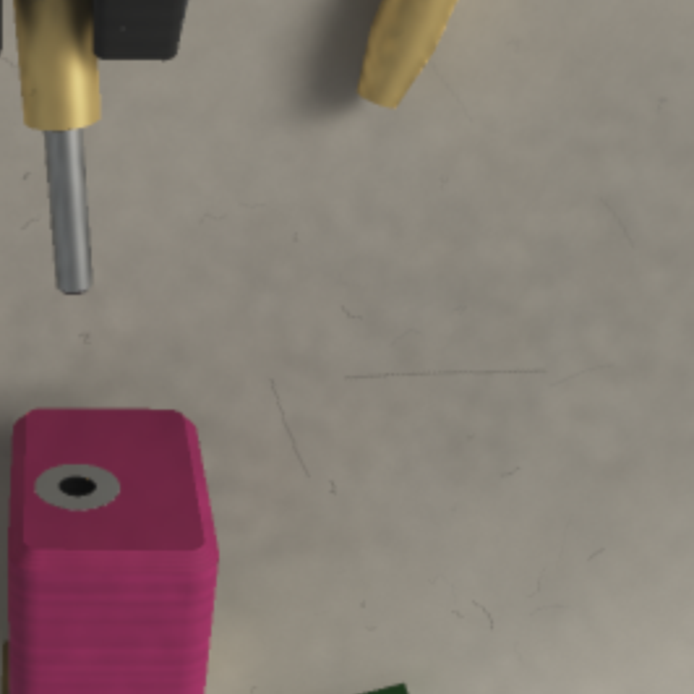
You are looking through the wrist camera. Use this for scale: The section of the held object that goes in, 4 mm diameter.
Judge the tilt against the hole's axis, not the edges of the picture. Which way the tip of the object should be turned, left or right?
It should be turned to the left.
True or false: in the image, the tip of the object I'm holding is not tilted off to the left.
True
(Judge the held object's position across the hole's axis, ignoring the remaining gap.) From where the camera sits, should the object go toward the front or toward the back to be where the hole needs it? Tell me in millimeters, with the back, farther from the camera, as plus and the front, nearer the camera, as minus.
-1.9 mm
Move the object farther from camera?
No
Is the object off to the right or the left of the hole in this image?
The left
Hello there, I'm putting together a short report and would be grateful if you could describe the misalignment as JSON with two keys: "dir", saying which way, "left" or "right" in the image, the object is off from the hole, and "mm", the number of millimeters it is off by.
{"dir": "left", "mm": 0.8}
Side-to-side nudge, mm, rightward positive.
0.8 mm
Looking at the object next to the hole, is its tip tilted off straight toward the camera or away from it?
Its tip is tilted off toward the camera.
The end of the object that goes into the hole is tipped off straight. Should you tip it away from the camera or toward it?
away
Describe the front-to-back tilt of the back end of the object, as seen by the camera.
Leaning away from the camera
